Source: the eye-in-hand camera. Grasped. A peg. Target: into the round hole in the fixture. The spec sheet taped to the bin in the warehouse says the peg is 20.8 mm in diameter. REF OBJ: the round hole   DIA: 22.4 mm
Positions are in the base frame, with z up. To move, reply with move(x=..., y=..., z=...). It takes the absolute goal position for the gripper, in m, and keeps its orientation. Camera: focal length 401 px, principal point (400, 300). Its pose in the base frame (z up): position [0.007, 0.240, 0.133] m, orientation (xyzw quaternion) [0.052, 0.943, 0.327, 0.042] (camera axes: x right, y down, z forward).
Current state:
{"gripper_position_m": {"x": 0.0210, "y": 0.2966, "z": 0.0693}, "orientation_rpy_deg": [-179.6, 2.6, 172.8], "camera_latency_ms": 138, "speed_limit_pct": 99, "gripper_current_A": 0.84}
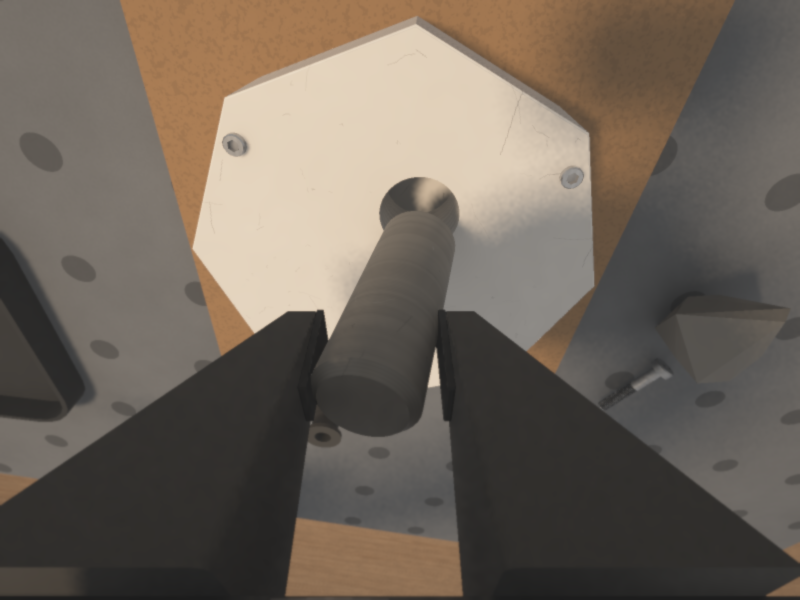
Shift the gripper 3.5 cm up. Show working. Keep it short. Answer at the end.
Now at {"x": 0.0210, "y": 0.2966, "z": 0.0693}
Move by {"x": 0.0000, "y": 0.0000, "z": 0.0350}
x: 0.0210 + 0.0000 = 0.0210
y: 0.2966 + 0.0000 = 0.2966
z: 0.0693 + 0.0350 = 0.1043
So: move(x=0.0210, y=0.2966, z=0.1043)
